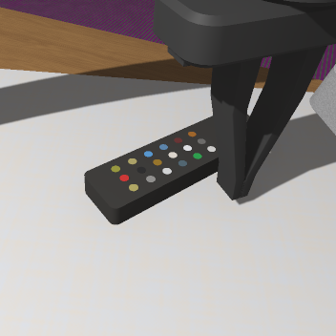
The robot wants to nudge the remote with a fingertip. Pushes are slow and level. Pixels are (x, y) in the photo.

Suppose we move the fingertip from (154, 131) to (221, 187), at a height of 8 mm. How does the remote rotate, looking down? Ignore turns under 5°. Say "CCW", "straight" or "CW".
CW
